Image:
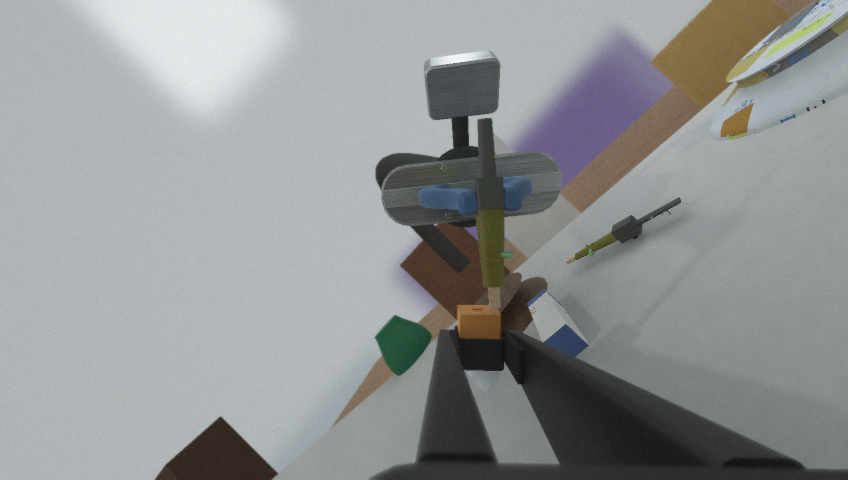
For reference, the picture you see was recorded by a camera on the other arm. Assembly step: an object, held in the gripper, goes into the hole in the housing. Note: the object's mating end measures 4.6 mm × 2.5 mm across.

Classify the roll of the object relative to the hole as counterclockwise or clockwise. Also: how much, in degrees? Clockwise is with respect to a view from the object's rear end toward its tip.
Can't tell exactly from this view: somewhere between 33 degrees clockwise and 11 degrees counterclockwise. A closer look or another angle would help.
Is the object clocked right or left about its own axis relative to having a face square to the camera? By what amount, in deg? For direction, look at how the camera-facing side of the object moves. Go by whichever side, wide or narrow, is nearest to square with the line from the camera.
Unclear from this view: somewhere between 2 degrees right and 45 degrees right. I'd look again from closer, or from another side.
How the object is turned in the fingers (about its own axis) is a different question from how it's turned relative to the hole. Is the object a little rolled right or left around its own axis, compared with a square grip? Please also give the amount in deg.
Can't tell exactly from this view: probably between 25 degrees left and 19 degrees right. A closer look or another angle would help.
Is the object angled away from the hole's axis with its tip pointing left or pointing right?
Right
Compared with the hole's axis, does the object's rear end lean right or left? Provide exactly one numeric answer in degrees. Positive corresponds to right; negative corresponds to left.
-4
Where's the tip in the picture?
(494, 307)
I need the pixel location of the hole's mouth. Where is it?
(478, 309)
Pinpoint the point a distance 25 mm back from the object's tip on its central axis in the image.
(491, 251)
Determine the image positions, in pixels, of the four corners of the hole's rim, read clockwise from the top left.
(472, 308), (483, 308), (484, 310), (473, 310)
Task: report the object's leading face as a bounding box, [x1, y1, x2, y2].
[489, 306, 500, 308]
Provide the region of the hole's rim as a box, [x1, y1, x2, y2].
[472, 308, 484, 310]
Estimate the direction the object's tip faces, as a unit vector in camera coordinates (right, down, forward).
[0.06, 1.00, 0.02]
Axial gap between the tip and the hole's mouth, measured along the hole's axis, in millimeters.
2 mm
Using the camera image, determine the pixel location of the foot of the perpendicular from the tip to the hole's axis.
(478, 305)
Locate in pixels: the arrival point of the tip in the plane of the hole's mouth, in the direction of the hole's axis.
(494, 311)
